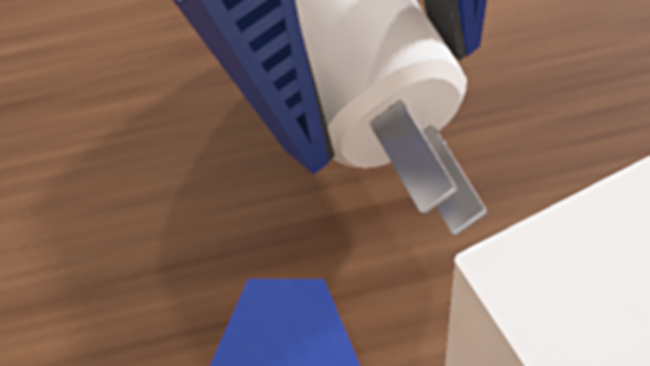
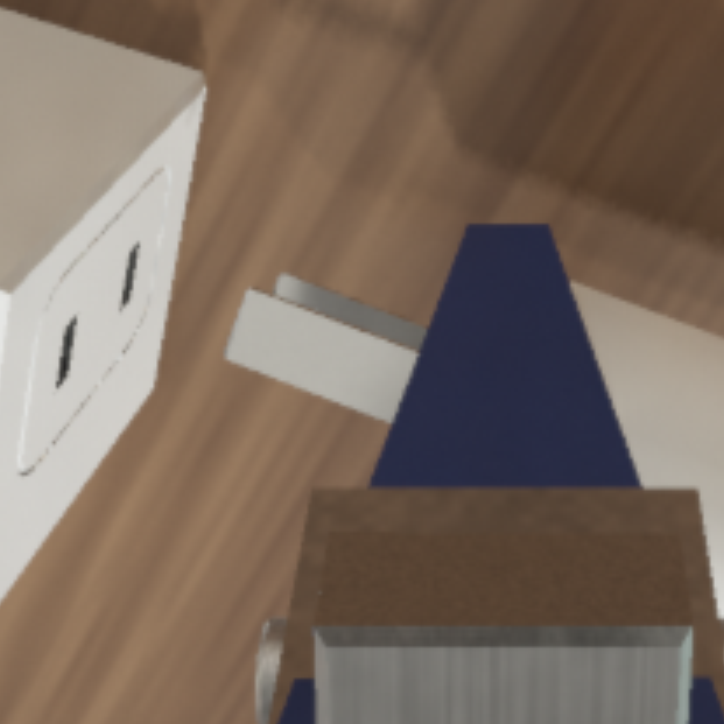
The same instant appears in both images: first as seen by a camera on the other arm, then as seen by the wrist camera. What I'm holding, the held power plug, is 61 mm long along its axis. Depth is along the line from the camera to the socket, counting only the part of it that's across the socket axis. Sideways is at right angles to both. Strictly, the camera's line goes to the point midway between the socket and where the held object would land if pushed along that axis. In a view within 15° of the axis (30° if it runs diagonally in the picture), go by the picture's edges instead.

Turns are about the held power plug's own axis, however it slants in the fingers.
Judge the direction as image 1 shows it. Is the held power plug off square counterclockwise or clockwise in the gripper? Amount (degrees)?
counterclockwise, 27°
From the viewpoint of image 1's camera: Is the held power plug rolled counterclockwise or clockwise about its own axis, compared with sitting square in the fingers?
counterclockwise
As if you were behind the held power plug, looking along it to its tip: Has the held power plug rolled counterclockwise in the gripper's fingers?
no
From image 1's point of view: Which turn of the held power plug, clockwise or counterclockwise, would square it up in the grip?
clockwise
